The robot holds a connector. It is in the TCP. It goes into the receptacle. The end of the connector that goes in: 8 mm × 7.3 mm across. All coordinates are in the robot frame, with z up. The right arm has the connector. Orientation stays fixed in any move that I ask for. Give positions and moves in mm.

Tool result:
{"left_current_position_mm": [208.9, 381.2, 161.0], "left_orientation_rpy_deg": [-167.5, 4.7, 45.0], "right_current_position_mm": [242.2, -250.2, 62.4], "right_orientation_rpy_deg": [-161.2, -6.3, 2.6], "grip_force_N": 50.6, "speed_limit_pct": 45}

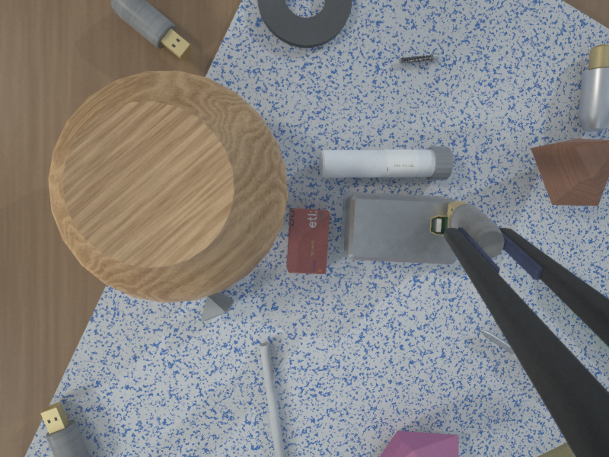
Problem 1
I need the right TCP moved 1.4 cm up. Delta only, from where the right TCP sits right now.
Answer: [0.0, 0.0, 14.0]
